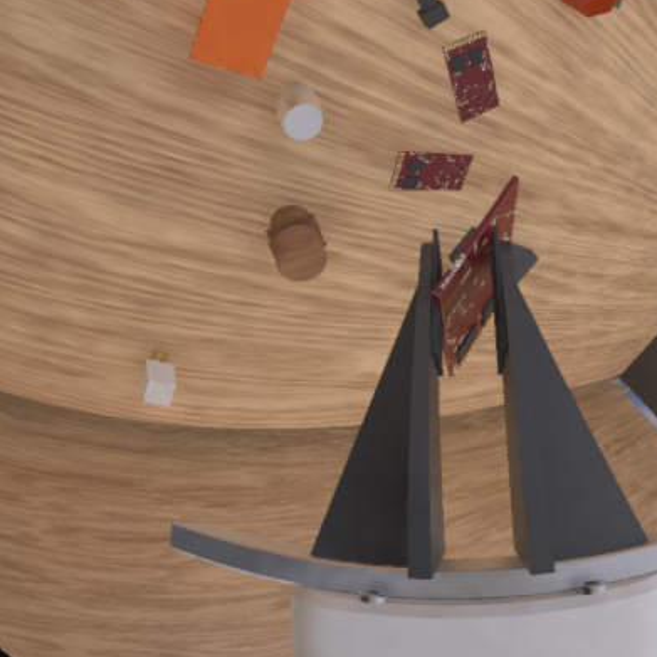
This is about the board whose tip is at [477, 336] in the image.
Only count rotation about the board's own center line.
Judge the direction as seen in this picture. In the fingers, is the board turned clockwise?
Yes
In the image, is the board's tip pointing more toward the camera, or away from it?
Away
